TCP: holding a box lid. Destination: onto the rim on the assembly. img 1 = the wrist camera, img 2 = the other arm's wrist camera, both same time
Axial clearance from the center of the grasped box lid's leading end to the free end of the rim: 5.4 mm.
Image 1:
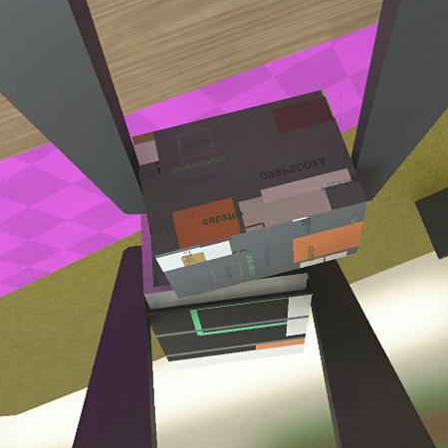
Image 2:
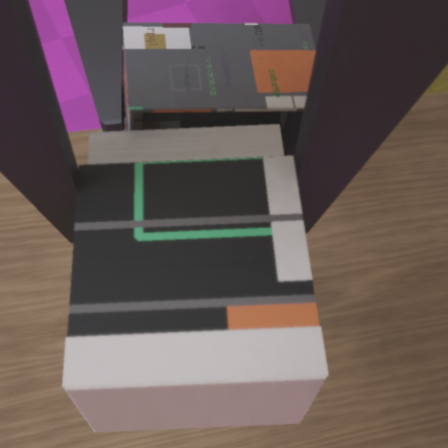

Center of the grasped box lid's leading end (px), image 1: (253, 223)
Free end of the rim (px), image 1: (220, 237)
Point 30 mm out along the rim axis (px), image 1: (211, 177)
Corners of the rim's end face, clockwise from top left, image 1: (140, 203), (290, 185), (307, 273), (143, 294)
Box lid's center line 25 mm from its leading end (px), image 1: (245, 177)
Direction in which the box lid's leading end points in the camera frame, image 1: [0.07, 0.42, 0.90]
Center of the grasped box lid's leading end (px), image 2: (221, 152)
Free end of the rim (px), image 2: (186, 168)
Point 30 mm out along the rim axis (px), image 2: (182, 89)
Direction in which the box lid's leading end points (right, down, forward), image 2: [0.10, 0.91, -0.41]
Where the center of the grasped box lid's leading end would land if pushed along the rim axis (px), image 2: (223, 167)
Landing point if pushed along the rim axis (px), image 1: (253, 232)
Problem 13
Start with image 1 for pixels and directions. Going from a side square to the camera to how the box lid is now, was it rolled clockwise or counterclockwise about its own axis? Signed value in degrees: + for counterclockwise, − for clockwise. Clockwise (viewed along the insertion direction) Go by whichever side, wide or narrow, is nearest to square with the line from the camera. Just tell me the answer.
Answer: +6
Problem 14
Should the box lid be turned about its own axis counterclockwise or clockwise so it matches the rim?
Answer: Clockwise
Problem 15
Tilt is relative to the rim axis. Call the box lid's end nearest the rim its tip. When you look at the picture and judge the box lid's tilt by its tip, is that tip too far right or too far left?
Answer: The tip is too far right.
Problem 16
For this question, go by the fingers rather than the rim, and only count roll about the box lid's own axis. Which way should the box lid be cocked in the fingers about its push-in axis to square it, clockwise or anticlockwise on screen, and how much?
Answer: clockwise, 11°
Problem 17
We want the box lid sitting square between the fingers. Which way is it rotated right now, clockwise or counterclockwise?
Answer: Right now it's rotated counterclockwise, by 11°.
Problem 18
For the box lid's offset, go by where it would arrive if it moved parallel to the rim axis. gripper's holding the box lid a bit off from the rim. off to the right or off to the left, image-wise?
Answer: to the right
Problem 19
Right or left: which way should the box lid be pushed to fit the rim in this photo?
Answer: It should be pushed to the left.
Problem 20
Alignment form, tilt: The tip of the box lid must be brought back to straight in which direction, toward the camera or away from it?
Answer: The tip must be brought back 3° toward the camera.
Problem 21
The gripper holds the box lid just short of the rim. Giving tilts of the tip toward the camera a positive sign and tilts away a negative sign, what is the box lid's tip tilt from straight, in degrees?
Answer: -3°
